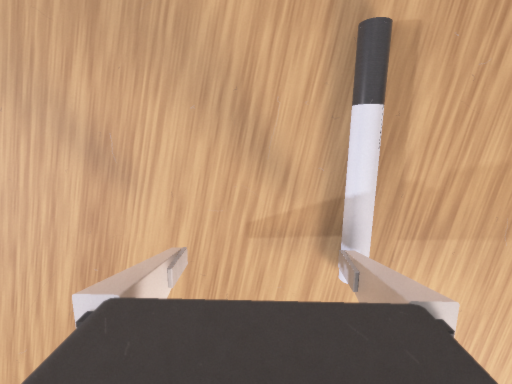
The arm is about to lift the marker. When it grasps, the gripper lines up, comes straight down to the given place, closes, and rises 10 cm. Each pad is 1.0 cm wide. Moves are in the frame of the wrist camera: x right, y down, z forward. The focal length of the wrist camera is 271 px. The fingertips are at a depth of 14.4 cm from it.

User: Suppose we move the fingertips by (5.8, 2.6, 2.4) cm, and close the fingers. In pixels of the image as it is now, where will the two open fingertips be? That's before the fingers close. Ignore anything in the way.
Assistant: (290, 288) and (421, 291)

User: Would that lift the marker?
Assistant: No.
